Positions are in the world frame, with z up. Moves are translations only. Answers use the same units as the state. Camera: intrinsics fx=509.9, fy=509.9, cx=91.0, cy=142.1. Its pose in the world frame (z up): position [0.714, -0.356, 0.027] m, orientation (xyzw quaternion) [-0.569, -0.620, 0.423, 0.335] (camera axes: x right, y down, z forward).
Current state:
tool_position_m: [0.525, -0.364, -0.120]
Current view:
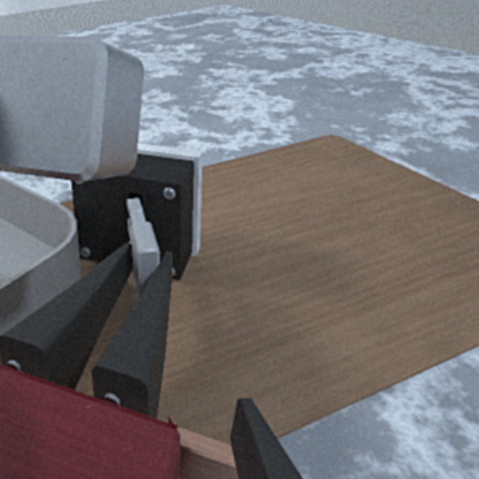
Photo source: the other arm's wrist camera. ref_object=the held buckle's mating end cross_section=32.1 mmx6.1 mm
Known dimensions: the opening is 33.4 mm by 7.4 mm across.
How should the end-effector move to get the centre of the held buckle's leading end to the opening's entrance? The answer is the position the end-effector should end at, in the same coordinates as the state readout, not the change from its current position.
[0.518, -0.363, -0.123]
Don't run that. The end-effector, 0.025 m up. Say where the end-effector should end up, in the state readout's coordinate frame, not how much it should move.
[0.525, -0.364, -0.095]
